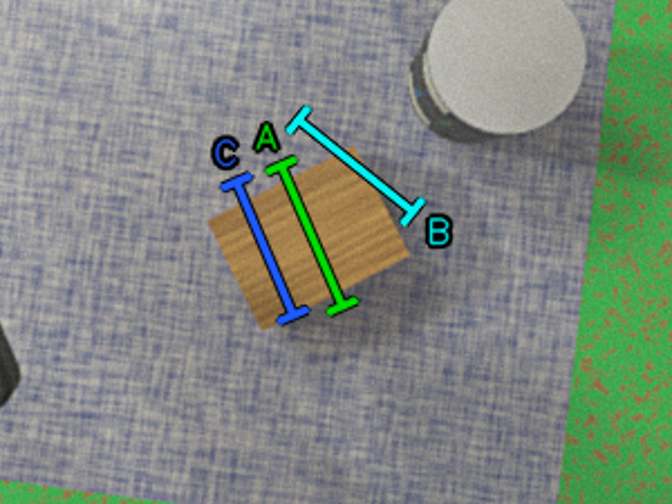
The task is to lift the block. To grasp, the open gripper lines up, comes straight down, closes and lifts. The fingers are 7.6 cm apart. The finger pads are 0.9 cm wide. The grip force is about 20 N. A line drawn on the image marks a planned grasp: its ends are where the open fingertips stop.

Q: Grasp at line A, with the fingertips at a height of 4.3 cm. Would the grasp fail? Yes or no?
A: No
